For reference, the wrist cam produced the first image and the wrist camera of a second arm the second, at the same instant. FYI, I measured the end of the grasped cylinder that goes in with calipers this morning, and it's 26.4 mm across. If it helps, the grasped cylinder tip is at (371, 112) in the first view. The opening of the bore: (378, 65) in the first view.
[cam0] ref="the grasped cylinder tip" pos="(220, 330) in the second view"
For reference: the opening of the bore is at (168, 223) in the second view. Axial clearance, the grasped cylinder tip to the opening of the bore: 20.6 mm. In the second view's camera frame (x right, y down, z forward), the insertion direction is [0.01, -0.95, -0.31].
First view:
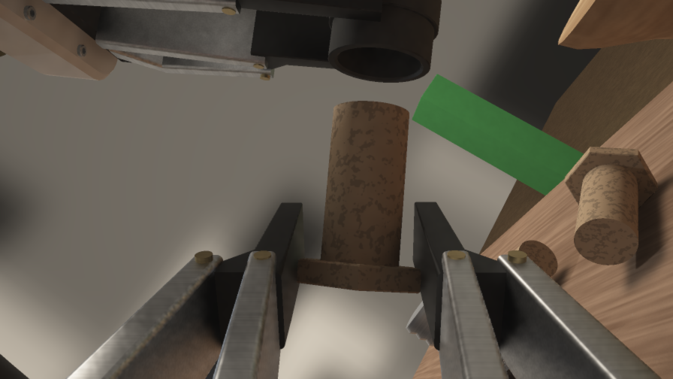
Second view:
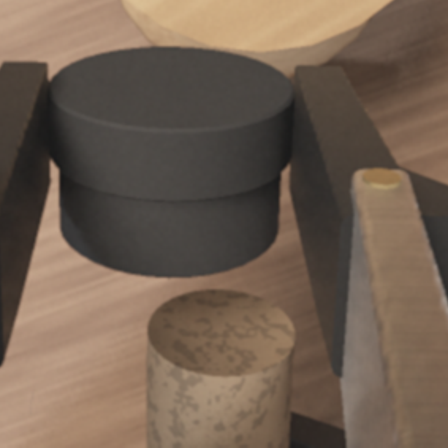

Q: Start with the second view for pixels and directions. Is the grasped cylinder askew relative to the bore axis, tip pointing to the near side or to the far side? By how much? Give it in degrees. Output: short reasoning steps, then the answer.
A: Tip at (220, 330)
20 mm back along its center line: (217, 422)
If it were straight, that would be at (217, 425)
The difference has a component of 2.8 px to the far side
At about 3.46 px/mm, that's 2.8 / 3.46 = 0.8 mm
Its tail end leans asin(0.8 / 20) = 2° that way, so its tip points to the near side
Answer: near side, 2°
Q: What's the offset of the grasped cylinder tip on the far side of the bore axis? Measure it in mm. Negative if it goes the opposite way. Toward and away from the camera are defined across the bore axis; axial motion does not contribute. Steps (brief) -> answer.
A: The second view: tip at (220, 330), bore at (168, 223)
The first view: tip at (371, 112), bore at (378, 65)
Let g be the gap along the axis, d the offset away from the second view's camera, and s the offset to the right in the second view
s ≈ 9.5 mm
In the second view it looks 18.6 mm out along the axis: 0.89 g - 0.46 d + 0.01 s = 18.6
In the first view it looks -0.6 mm across the axis (right is positive): 1.0 d - 0.03 s = -0.6
Solving: g = 20.6 mm, d = -0.3 mm
Answer: -0.3
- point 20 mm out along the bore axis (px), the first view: (372, 117)
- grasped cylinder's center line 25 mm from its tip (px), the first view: (365, 183)
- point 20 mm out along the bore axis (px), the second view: (167, 324)
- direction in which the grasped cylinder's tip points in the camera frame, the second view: [0.00, -0.94, -0.35]
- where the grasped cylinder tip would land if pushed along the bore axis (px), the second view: (224, 226)
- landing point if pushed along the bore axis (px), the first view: (378, 55)
